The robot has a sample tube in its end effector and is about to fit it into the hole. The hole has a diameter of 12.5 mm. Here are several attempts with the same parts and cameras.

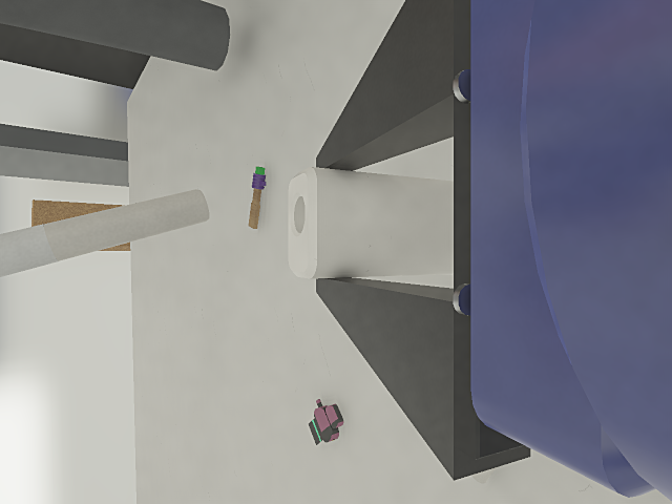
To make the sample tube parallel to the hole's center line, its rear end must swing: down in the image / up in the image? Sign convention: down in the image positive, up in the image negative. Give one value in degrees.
-17
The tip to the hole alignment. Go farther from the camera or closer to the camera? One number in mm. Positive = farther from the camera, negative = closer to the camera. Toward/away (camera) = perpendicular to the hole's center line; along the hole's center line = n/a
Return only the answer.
3.8
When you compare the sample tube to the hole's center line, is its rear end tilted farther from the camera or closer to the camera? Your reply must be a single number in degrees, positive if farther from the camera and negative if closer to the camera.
-4
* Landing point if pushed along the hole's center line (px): [301, 209]

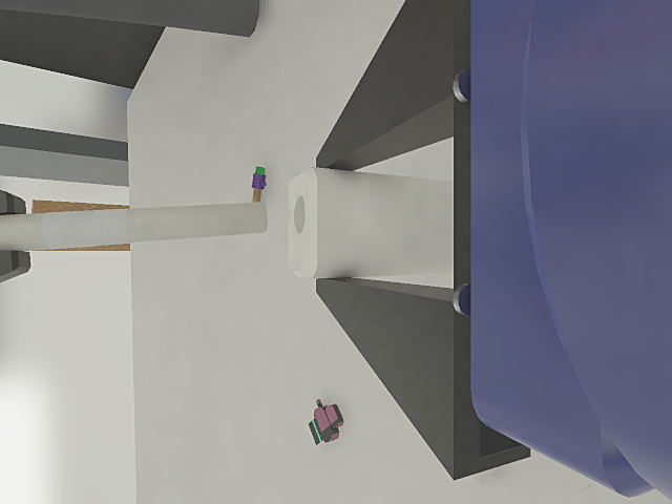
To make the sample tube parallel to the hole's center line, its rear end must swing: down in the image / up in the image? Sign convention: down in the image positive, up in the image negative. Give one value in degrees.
-6
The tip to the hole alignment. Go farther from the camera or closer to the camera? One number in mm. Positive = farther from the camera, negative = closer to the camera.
3.5
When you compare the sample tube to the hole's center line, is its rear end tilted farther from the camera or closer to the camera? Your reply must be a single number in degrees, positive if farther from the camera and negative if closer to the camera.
6
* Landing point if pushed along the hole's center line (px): [300, 218]

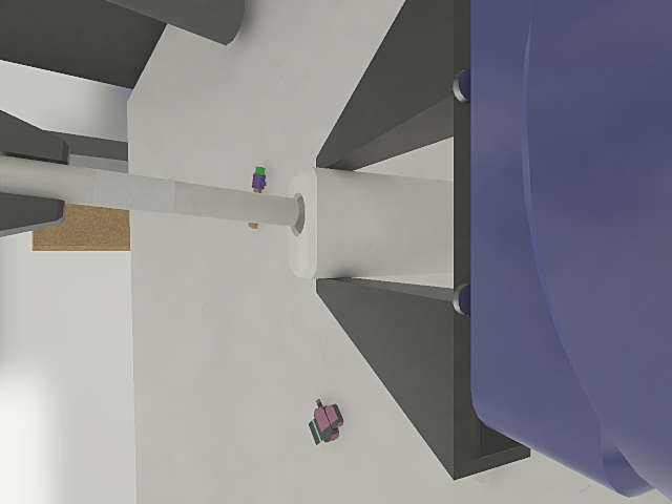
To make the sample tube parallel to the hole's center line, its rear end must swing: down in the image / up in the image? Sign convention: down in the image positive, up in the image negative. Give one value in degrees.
4
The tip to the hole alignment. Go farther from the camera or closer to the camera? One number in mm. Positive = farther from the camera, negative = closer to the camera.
-1.8
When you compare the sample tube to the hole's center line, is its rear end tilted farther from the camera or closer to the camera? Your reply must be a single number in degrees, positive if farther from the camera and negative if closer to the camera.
-5
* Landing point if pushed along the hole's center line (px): [295, 212]

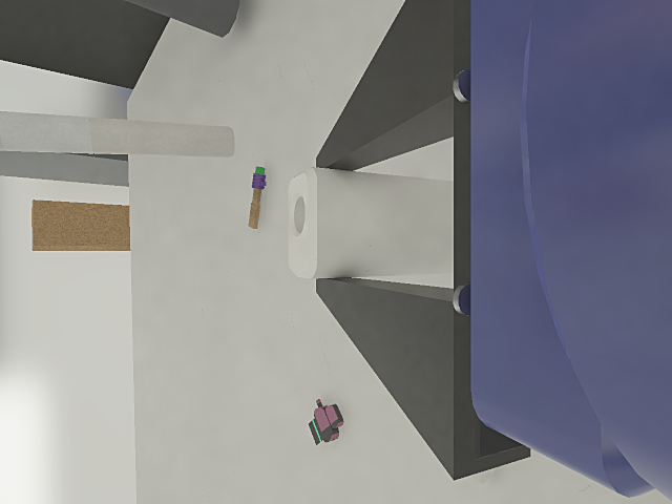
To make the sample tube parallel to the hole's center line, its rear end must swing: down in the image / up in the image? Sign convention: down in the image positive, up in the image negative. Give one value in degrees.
-4
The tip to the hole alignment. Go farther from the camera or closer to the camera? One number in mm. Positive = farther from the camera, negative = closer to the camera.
-7.8
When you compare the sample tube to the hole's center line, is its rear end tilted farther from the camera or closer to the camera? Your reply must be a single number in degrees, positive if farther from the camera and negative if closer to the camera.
-1
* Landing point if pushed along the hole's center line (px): [293, 149]

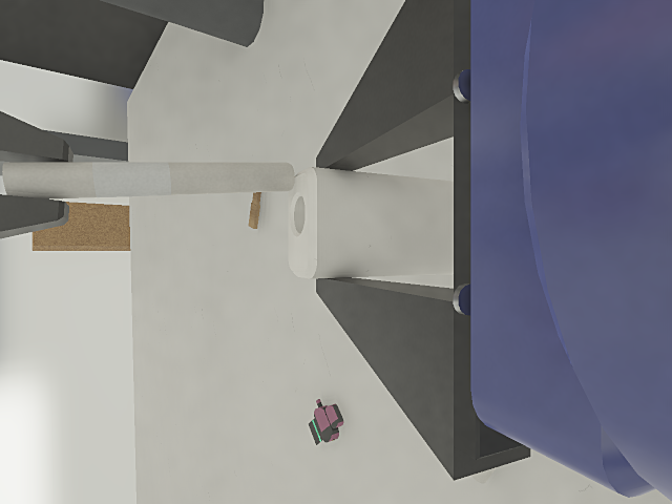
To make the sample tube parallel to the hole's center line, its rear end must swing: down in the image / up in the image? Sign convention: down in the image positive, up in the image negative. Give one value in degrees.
-5
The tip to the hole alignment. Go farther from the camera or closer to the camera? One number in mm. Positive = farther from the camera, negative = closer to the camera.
-5.9
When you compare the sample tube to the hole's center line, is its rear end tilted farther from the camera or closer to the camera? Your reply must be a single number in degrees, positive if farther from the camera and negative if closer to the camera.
-1
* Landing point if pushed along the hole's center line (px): [293, 177]

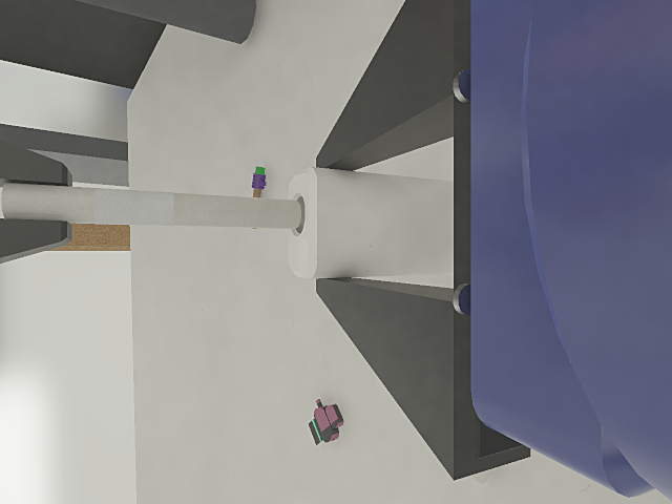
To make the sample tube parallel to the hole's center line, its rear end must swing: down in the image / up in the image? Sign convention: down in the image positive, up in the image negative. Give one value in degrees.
0
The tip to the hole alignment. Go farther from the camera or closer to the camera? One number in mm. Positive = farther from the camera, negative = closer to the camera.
0.0
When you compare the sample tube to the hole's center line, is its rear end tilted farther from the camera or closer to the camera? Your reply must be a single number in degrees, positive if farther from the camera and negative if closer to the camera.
0
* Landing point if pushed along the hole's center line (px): [297, 214]

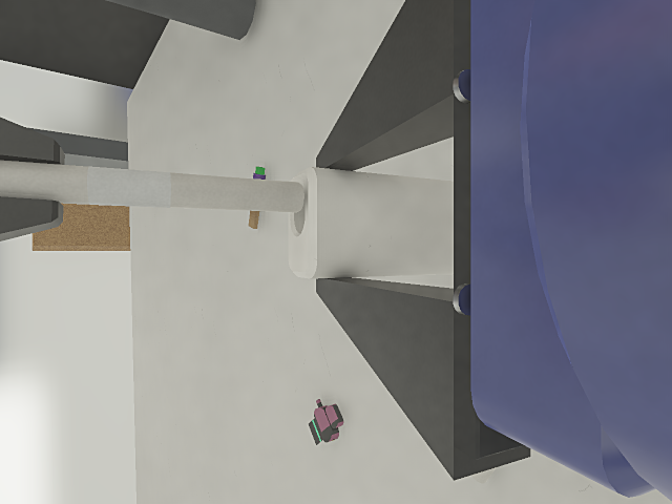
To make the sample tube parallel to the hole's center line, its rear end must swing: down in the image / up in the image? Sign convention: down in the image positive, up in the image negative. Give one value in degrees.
0
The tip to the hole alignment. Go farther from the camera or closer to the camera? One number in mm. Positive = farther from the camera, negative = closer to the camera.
4.7
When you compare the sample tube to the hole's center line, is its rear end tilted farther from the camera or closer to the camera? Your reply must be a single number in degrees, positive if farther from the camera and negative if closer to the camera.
0
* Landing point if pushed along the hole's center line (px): [303, 197]

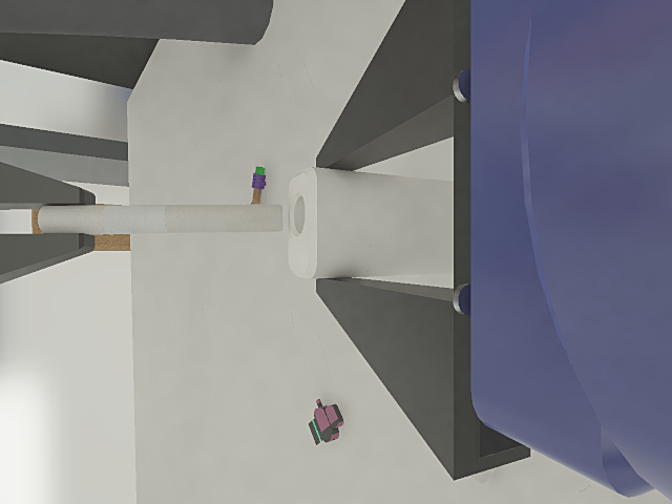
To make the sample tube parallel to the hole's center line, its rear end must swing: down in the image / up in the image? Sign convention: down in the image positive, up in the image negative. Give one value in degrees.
-3
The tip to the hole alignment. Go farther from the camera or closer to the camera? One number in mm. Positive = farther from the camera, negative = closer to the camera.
-9.2
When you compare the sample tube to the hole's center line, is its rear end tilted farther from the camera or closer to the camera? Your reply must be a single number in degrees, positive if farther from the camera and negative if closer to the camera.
19
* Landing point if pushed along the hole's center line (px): [288, 218]
